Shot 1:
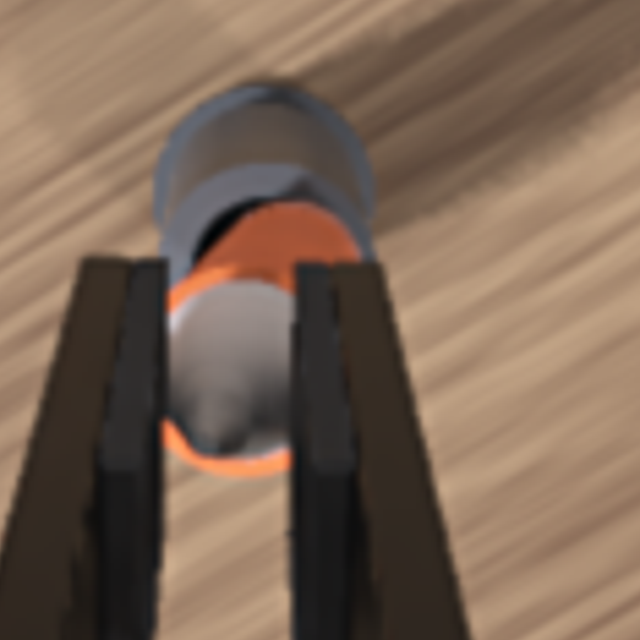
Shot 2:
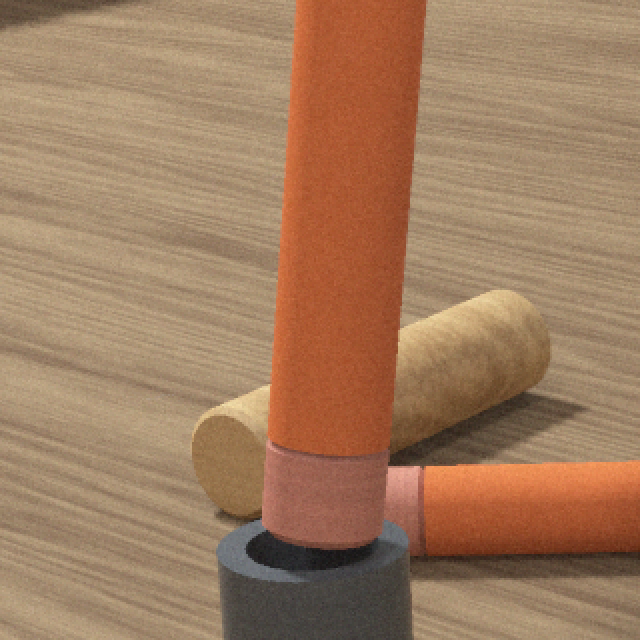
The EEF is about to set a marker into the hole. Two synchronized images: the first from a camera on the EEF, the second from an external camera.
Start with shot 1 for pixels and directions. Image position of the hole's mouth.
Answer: [267, 271]

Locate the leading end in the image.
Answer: [292, 270]

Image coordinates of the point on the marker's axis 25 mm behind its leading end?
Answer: [281, 292]

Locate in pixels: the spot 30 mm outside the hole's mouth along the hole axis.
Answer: [270, 345]

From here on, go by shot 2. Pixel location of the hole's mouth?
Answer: [312, 545]

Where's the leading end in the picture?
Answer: [321, 533]

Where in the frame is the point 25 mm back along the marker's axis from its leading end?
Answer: [336, 329]

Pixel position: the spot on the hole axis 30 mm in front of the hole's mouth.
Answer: [297, 307]

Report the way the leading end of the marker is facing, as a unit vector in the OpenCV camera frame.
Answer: [-0.08, 0.94, 0.33]

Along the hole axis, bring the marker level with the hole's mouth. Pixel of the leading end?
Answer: [322, 552]

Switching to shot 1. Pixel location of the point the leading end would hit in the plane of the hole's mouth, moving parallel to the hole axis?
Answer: [291, 265]

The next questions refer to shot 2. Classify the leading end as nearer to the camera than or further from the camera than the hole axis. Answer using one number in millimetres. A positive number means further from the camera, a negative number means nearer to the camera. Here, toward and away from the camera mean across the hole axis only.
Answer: -2.4

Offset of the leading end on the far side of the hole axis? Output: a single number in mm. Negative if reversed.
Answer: -2.4

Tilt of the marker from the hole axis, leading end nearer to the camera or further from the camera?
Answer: nearer

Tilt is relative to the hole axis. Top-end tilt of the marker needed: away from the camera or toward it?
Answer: The top end needs tilting 5° toward the camera.

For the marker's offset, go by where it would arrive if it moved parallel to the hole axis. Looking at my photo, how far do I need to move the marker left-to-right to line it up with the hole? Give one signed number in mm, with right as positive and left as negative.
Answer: -1.2 mm
